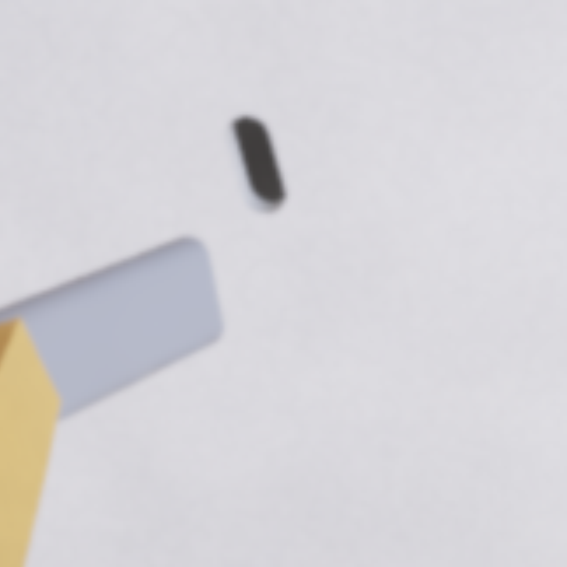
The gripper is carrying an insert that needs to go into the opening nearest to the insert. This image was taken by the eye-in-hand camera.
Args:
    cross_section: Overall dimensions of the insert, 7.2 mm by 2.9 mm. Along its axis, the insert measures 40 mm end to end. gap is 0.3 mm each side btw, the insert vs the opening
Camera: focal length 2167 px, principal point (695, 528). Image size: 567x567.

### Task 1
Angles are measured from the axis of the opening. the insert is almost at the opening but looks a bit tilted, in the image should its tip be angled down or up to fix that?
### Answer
its tip should be angled up.
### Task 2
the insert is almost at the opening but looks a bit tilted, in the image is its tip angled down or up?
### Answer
its tip is angled down.
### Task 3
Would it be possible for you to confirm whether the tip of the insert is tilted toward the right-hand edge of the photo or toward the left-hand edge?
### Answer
It is tilted toward the right-hand edge.
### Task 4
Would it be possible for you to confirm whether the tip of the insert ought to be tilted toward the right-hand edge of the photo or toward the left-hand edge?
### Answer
It ought to be tilted toward the left-hand edge.
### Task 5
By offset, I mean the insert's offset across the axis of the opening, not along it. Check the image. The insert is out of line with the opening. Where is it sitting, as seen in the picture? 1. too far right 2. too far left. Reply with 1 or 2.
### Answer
1
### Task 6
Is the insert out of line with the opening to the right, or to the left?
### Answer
right
